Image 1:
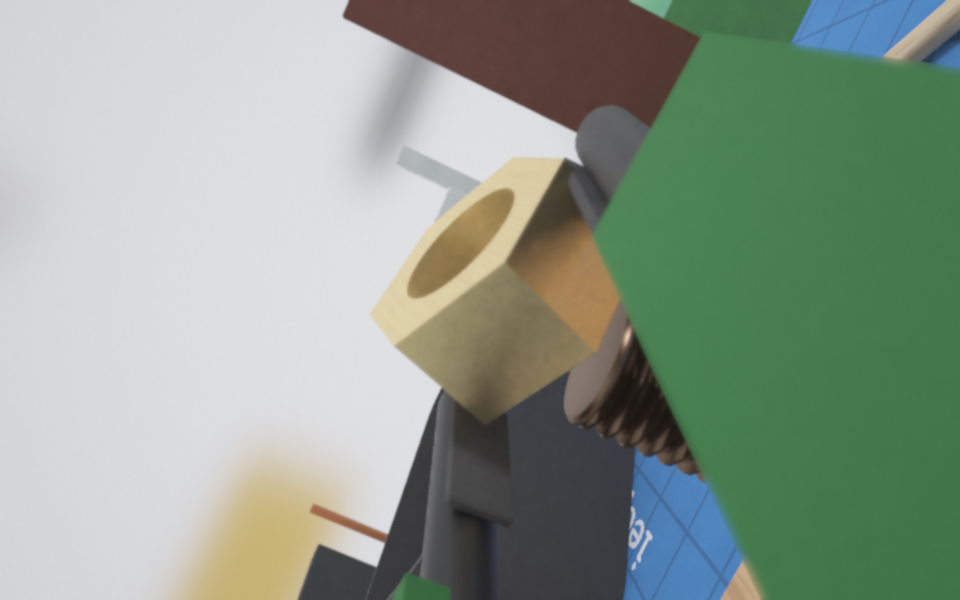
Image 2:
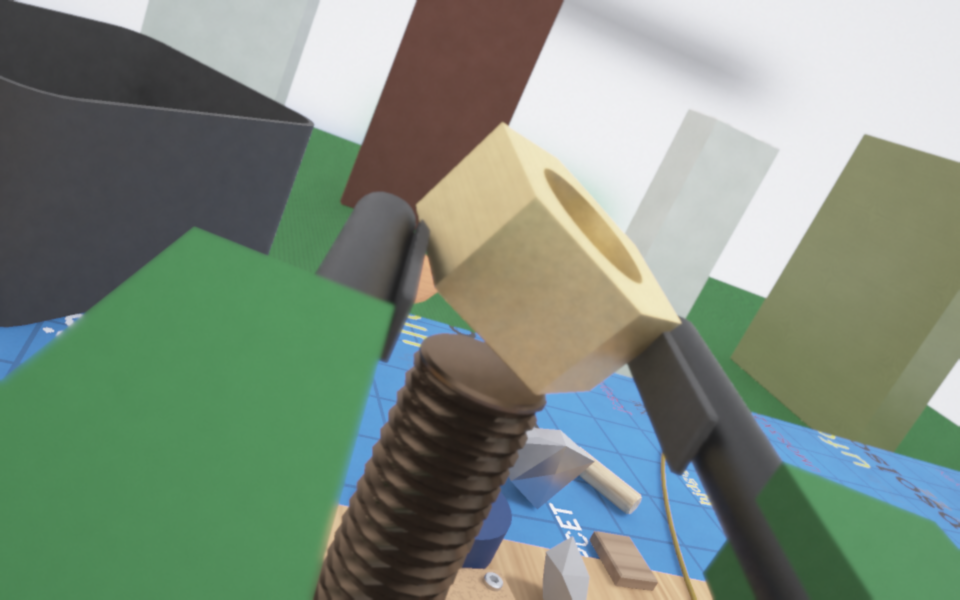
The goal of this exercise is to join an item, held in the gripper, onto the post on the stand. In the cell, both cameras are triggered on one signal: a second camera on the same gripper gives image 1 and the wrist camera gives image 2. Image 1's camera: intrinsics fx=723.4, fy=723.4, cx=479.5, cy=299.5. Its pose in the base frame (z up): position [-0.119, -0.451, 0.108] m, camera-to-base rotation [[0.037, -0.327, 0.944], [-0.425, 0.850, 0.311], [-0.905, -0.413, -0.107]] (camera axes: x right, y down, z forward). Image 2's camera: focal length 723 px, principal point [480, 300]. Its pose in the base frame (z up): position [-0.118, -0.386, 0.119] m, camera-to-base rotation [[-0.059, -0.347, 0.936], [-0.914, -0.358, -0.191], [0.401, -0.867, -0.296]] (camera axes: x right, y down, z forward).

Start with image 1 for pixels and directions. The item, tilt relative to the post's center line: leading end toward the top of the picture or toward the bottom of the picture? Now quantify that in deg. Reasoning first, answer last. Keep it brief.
Leading end at [539, 320]
20 mm back along its center line: [460, 243]
If it were straight, that would be at [435, 272]
The difference has a component of 36.1 px toward the top of the picture
At about 5.93 px/mm, that's 36.1 / 5.93 = 6.1 mm
Its rear end leans asin(6.1 / 20) = 18° that way, so its leading end points toward the bottom of the picture
So: Down, 18°
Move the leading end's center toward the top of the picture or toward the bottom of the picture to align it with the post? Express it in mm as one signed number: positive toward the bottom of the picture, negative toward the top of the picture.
1.8
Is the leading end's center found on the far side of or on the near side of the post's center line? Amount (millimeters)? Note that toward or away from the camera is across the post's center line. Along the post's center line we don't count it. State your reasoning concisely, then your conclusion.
Image 1: leading end at [539, 320], post at [594, 357]
Image 2: leading end at [503, 301], post at [485, 366]
Let g be the gap along the axis, d the offset away from image 1's camera, and s the offset downward in image 1
s ≈ -1.8 mm
In image 1 it looks 11.2 mm out along the axis: 0.96 g + 0.28 d = 11.2
In image 2 it looks -2.2 mm across the axis (right is positive): -0.54 d - 0.84 s = -2.2
Solving: g = 9.7 mm, d = 6.9 mm
So: Far side, 6.9 mm
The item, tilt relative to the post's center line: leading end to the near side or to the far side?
Far side
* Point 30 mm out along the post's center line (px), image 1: [430, 282]
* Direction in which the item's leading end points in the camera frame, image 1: [0.68, 0.64, 0.36]
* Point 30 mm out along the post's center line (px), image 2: [563, 205]
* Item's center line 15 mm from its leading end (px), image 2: [568, 246]
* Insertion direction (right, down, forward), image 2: [-0.40, 0.87, 0.30]
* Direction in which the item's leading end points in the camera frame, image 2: [-0.71, 0.61, 0.34]
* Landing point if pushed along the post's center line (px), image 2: [480, 348]
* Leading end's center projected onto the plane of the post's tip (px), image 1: [588, 343]
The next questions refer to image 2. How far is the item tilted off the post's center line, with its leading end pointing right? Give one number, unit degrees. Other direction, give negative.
-23
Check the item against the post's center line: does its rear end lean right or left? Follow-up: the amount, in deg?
Right, 23°
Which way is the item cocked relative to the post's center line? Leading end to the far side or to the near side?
Far side
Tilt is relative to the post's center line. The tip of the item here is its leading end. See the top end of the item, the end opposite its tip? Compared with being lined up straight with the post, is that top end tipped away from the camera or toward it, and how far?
Toward the camera, 4 degrees.
